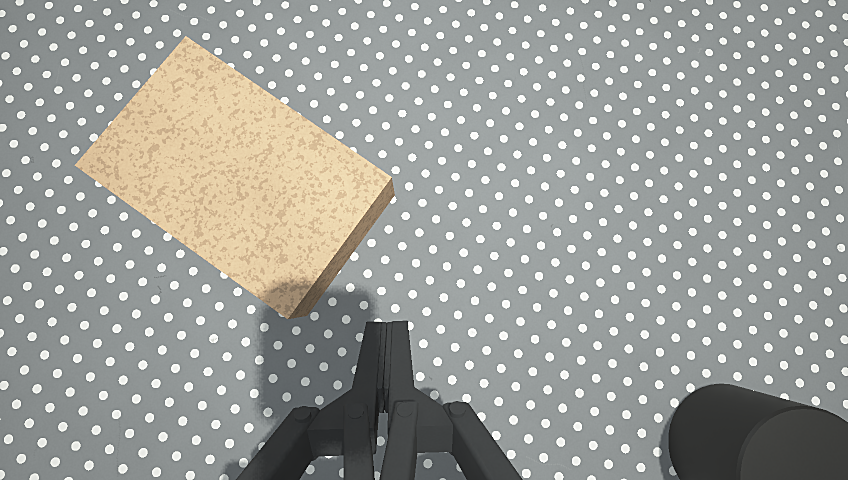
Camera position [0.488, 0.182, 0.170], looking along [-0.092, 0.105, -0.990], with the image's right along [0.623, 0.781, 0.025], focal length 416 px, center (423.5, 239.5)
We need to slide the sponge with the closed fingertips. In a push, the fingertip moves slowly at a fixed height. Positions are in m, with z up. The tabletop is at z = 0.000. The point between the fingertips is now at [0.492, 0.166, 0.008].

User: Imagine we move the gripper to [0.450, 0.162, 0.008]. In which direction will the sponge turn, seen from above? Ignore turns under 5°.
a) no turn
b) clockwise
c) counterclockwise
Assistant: a
